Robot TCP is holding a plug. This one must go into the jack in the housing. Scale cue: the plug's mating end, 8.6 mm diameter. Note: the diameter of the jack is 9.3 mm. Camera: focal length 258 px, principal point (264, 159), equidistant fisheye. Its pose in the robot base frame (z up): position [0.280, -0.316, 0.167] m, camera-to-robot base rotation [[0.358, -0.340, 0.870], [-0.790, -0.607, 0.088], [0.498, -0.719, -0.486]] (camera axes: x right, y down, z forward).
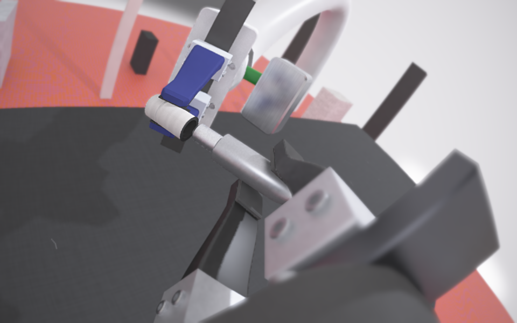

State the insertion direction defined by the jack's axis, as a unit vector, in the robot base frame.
[0.00, 1.00, -0.10]

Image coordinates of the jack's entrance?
(189, 129)

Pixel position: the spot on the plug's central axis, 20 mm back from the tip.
(231, 154)

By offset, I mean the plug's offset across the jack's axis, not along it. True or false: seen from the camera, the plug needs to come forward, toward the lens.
True

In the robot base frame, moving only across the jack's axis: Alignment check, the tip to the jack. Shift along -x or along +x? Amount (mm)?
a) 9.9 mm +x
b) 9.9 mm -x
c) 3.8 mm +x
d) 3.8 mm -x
d

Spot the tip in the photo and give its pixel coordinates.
(196, 130)

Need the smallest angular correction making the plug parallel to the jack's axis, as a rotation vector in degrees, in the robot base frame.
[0, 0, 1]

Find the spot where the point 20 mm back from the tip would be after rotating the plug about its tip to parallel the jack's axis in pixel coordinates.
(232, 154)

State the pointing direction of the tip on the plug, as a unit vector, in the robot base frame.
[0.01, 1.00, -0.09]

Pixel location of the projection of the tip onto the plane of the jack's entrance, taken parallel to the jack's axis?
(193, 129)

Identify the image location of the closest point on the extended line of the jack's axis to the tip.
(191, 130)

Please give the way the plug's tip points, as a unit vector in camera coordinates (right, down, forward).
[-0.83, -0.54, 0.14]

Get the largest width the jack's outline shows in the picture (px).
21

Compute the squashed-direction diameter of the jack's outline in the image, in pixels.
9

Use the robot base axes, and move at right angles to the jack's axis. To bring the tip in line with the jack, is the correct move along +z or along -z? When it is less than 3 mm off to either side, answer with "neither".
neither

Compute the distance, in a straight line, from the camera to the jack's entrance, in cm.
11.4 cm
